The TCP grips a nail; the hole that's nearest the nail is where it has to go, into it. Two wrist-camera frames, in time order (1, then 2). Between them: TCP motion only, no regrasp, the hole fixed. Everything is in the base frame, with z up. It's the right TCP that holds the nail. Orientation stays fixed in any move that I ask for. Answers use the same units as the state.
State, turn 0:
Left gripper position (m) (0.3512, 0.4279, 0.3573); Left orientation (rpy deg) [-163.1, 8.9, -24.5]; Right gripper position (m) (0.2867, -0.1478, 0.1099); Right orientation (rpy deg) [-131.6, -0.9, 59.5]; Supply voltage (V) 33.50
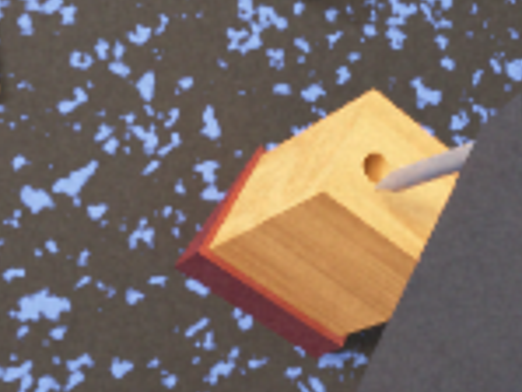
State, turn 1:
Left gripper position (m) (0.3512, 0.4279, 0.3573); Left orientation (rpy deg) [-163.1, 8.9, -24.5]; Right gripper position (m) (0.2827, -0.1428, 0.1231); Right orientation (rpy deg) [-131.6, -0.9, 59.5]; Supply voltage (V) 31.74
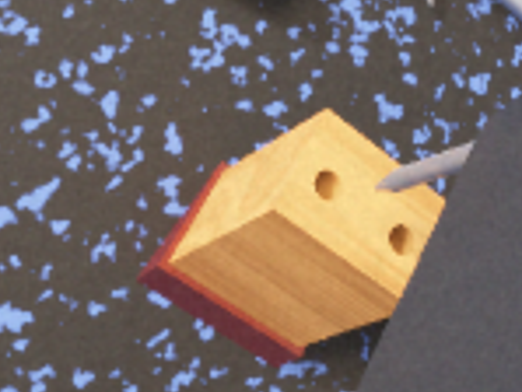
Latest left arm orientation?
[-163.1, 8.9, -24.5]
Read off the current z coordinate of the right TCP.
0.1231 m
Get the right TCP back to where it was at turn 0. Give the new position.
(0.2867, -0.1478, 0.1099)
